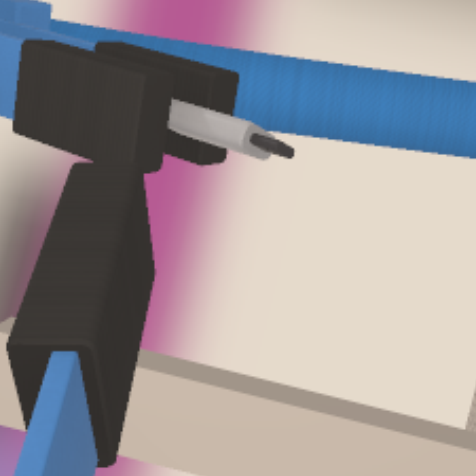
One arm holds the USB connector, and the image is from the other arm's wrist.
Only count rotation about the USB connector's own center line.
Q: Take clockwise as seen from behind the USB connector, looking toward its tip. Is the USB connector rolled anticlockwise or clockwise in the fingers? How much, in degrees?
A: anticlockwise, 20°
